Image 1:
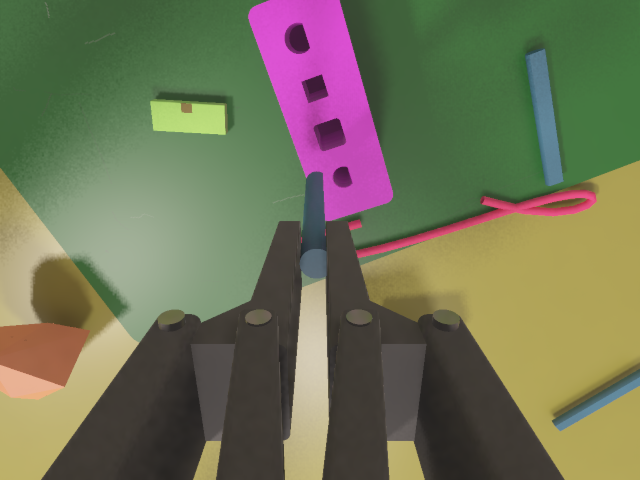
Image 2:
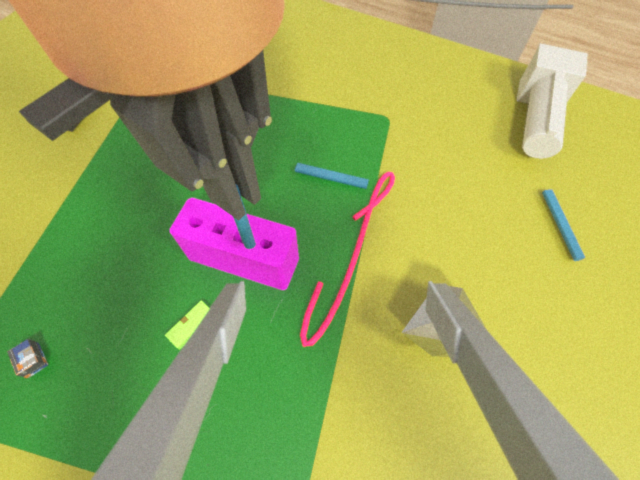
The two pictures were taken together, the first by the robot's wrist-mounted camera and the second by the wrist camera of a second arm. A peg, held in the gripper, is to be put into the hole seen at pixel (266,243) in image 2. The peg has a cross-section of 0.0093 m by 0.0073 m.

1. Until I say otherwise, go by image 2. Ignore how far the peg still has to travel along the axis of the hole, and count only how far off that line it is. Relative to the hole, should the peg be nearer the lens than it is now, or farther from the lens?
Farther
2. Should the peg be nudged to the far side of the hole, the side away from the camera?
Yes
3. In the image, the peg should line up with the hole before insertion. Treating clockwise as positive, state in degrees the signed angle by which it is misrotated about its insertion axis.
+19°
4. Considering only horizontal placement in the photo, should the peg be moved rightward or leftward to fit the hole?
It should be moved rightward.
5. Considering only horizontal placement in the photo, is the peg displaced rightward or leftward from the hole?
It's displaced leftward.
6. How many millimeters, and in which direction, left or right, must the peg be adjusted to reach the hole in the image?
12 mm, right
